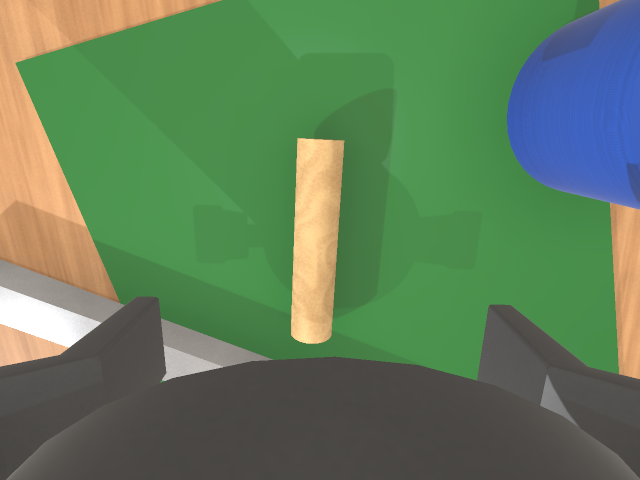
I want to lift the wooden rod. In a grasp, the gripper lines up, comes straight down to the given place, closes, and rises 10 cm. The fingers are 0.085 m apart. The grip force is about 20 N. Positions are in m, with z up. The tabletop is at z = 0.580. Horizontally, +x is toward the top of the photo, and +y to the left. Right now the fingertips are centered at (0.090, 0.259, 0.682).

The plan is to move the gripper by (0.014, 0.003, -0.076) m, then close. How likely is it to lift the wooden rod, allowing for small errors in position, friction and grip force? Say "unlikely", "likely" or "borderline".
unlikely

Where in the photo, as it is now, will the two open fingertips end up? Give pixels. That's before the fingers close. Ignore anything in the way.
(220, 221) and (409, 225)

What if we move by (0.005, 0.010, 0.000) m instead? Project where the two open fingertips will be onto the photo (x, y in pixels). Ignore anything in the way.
(123, 320) and (447, 327)

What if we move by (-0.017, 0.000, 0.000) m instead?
(169, 392) and (475, 399)
